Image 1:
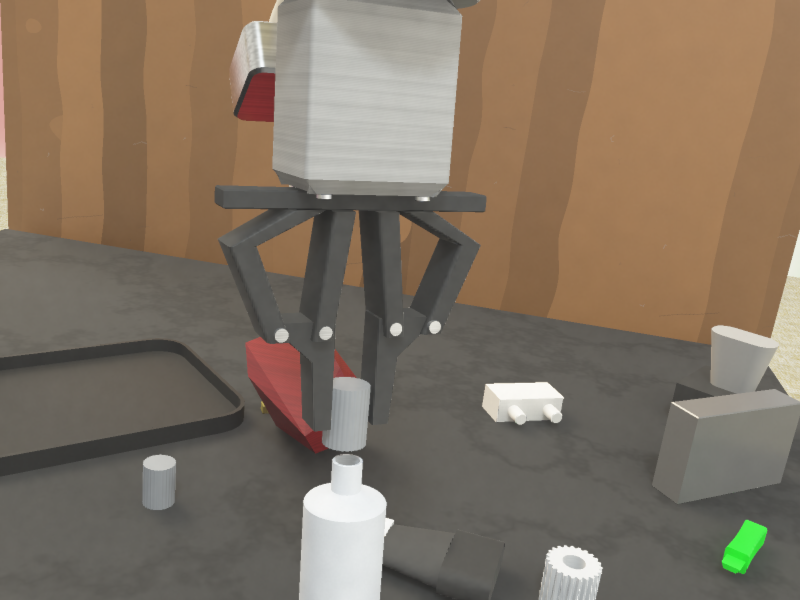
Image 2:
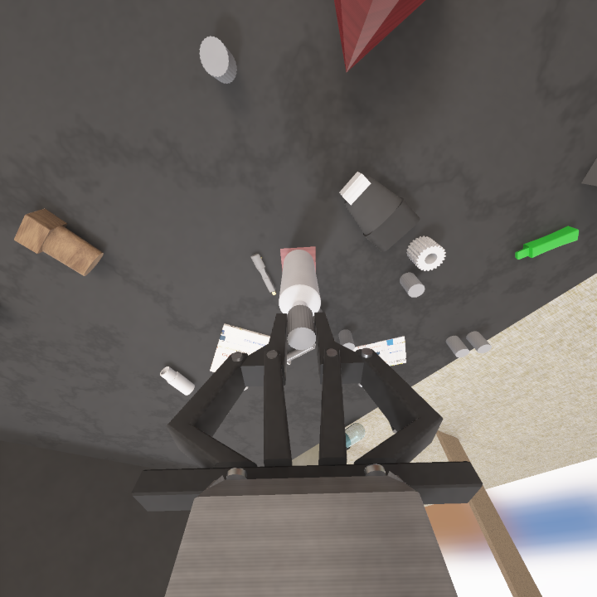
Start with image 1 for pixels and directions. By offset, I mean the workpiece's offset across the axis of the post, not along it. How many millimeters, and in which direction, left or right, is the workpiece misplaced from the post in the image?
1.7 mm, left
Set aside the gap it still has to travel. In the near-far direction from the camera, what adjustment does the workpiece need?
Move it nearer the camera.
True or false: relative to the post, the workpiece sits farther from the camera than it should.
True
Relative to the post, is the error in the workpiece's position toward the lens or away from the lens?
Away from the lens
